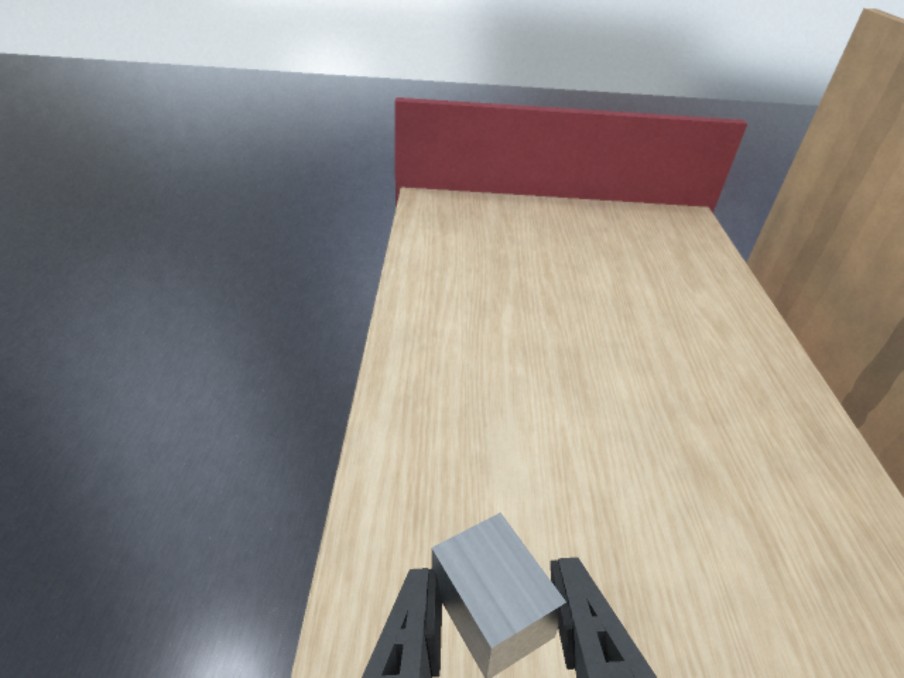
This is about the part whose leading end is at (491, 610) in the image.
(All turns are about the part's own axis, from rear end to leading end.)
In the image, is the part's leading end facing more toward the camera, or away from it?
away
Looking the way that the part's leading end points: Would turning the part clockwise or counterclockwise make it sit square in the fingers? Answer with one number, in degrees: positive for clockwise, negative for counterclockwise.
+29
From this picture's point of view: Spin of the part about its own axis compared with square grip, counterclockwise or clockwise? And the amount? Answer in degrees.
29° counterclockwise
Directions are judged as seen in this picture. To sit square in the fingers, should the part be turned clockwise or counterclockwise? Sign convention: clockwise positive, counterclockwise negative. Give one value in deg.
+29
